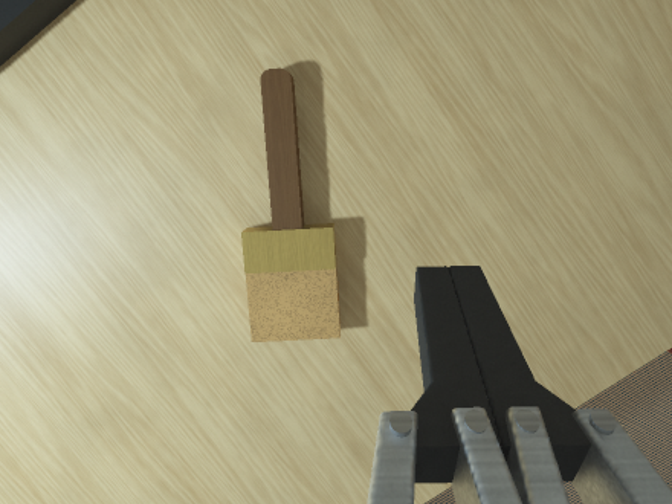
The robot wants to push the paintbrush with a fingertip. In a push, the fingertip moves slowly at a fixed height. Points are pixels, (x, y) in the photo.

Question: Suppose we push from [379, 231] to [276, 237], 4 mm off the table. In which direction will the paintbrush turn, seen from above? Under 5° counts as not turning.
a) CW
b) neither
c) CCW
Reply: b

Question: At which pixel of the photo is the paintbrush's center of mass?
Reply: [289, 237]

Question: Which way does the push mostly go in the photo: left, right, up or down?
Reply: left
